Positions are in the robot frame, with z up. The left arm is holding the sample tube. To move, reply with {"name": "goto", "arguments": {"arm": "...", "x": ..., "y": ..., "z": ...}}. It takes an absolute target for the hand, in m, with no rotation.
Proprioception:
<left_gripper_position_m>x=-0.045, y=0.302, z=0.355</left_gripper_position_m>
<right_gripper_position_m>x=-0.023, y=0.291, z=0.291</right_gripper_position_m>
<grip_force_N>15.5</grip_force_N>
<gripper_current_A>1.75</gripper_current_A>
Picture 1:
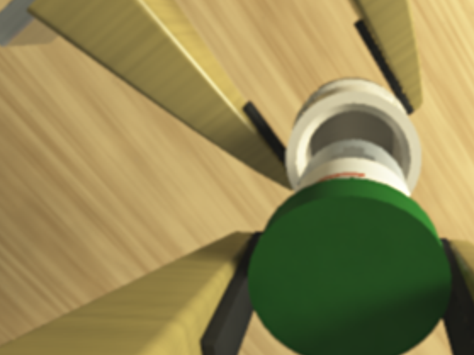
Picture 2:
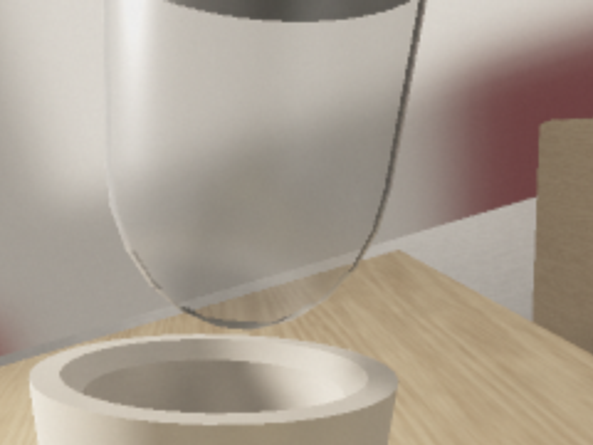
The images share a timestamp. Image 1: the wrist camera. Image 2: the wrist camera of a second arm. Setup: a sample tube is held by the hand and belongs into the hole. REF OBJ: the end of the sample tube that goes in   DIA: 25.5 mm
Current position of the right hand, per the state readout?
x=-0.023, y=0.291, z=0.291
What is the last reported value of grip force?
15.5 N
